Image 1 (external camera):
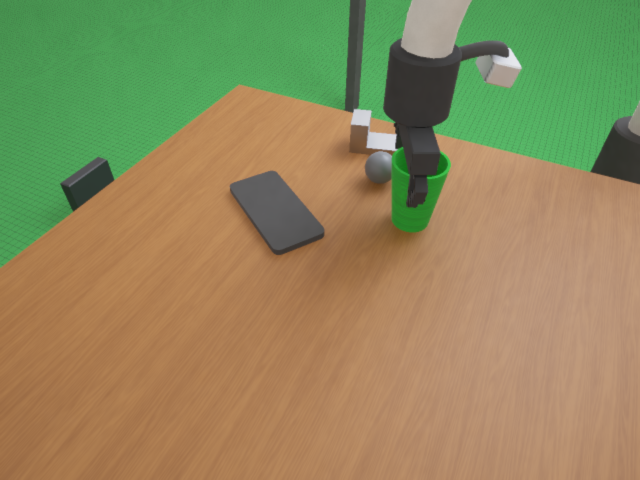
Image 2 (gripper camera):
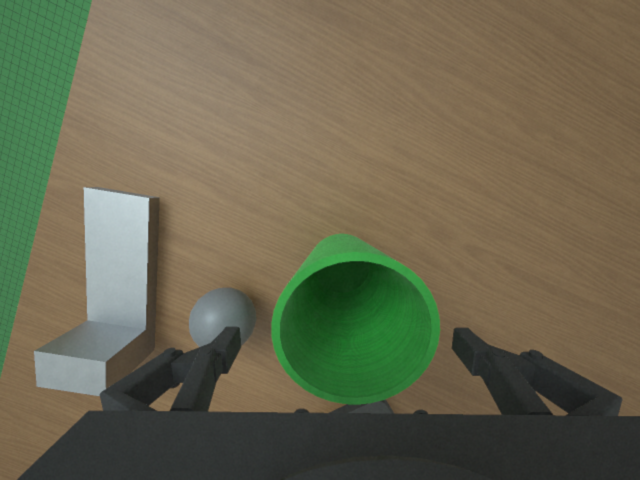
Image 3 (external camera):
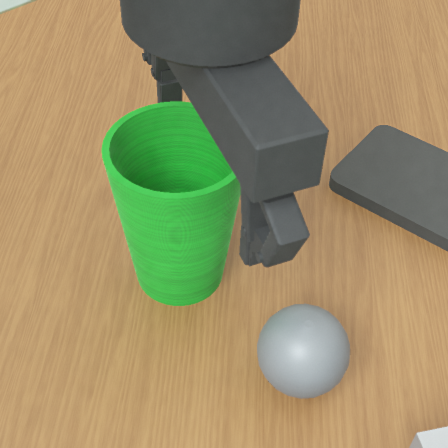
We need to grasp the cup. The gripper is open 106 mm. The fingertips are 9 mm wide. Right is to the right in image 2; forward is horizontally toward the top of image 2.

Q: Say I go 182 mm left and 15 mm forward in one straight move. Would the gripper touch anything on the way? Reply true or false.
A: true
